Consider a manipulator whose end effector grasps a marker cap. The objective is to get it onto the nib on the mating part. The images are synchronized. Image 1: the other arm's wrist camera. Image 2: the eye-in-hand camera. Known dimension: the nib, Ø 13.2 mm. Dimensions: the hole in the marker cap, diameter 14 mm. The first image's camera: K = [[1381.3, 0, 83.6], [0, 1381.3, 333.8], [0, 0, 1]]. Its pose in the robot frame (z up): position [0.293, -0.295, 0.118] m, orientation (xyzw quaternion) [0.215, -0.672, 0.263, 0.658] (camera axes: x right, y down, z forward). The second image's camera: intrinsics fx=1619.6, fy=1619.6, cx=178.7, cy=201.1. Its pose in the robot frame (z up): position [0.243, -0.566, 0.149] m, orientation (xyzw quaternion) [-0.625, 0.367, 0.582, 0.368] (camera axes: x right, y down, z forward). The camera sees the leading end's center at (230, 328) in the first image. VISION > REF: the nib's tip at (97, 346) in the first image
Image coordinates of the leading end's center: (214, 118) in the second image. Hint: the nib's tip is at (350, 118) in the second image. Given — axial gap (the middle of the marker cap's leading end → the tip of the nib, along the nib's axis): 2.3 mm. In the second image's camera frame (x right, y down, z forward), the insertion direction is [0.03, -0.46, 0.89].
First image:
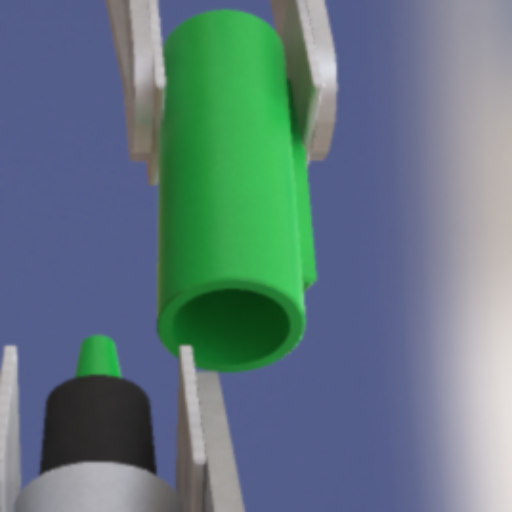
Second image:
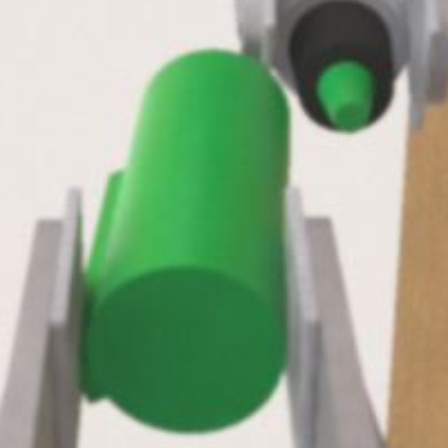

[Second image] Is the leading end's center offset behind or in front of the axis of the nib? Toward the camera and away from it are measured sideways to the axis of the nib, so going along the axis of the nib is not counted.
in front
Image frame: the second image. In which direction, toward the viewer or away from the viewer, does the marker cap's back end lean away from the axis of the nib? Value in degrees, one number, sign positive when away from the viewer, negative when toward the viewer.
0
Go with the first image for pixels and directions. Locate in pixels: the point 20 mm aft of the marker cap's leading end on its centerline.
(226, 207)
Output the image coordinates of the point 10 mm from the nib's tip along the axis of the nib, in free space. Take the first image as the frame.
(97, 282)
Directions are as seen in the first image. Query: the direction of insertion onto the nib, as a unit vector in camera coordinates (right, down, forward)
[0.00, 0.77, -0.64]
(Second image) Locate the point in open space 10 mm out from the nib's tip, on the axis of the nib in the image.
(356, 156)
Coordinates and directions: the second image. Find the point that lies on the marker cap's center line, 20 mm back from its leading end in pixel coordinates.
(204, 199)
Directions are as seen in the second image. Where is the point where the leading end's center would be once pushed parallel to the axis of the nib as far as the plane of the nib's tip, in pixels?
(215, 110)
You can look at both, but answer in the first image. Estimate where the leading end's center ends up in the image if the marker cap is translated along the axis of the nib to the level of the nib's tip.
(231, 343)
